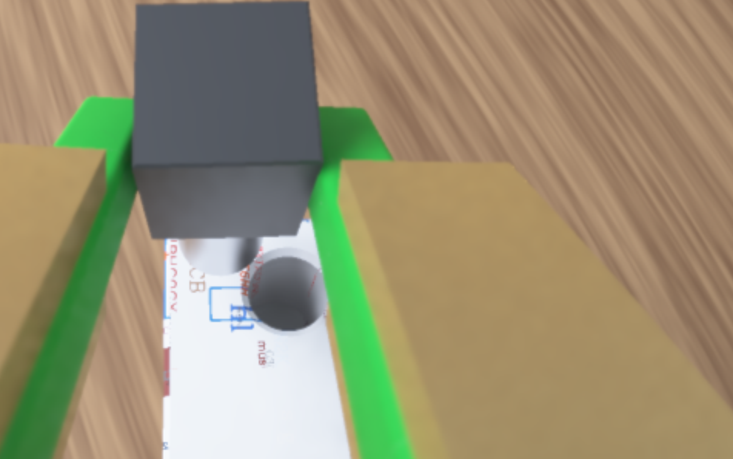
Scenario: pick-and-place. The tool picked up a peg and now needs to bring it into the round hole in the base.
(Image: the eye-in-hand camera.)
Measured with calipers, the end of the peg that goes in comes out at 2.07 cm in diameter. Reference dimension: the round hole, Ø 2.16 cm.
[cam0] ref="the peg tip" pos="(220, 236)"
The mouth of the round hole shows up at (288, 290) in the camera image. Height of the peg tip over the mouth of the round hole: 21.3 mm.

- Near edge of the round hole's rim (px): (283, 328)
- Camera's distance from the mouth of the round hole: 21.9 cm
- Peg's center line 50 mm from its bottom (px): (222, 168)

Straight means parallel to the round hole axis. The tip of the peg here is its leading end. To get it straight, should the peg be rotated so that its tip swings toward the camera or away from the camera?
Toward the camera

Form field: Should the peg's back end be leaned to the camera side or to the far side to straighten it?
The back end should be leaned 9° to the far side.
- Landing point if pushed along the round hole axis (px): (218, 267)

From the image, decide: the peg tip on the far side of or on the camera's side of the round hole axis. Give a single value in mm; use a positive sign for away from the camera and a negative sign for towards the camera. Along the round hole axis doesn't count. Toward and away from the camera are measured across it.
3.6

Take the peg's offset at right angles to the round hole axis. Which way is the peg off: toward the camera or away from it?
Away from the camera, 3.6 mm.
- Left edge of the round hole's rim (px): (248, 285)
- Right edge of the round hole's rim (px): (329, 296)
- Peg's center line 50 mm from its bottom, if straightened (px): (225, 130)
